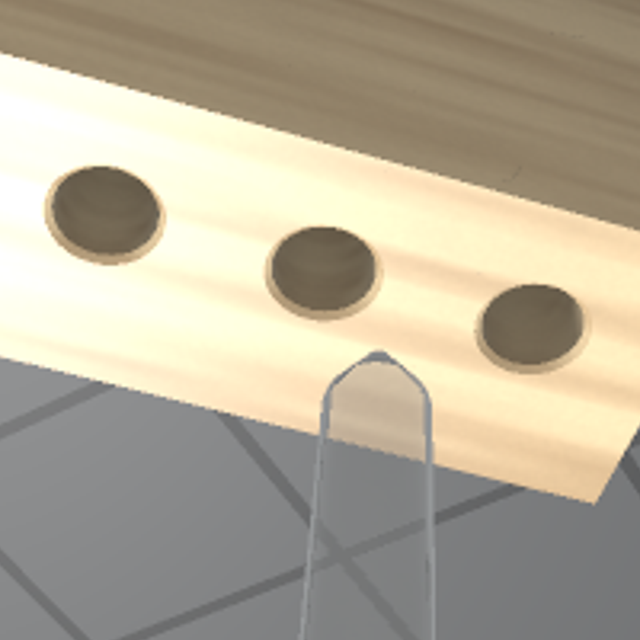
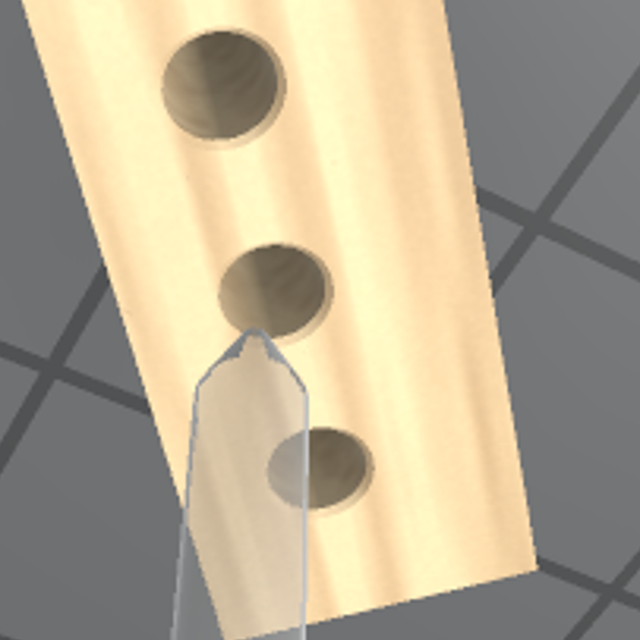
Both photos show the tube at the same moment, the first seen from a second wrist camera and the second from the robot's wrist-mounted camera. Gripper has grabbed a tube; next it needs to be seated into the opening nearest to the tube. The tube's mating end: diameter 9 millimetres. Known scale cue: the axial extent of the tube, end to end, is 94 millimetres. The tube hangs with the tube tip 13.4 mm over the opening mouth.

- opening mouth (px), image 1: (323, 273)
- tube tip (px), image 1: (378, 361)
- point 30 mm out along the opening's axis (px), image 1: (312, 504)
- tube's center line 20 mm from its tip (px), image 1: (373, 492)
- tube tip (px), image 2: (254, 338)
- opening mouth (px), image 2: (272, 296)
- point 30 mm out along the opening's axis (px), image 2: (322, 496)
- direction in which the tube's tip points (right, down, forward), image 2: [0.08, -0.66, 0.75]
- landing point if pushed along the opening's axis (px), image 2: (236, 259)
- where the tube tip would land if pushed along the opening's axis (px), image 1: (379, 268)

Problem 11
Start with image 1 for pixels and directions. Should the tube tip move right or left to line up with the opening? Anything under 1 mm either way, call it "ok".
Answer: left

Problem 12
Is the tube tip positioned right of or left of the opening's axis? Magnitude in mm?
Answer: 5.0 mm right

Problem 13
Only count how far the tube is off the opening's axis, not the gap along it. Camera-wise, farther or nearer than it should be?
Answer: Nearer

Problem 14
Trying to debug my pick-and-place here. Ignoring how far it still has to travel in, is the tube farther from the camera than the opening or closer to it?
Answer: Closer

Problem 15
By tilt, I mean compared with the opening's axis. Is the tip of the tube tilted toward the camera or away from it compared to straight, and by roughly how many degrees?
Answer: Away from the camera, 10°

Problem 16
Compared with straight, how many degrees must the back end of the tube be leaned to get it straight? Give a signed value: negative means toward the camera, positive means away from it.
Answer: +10°
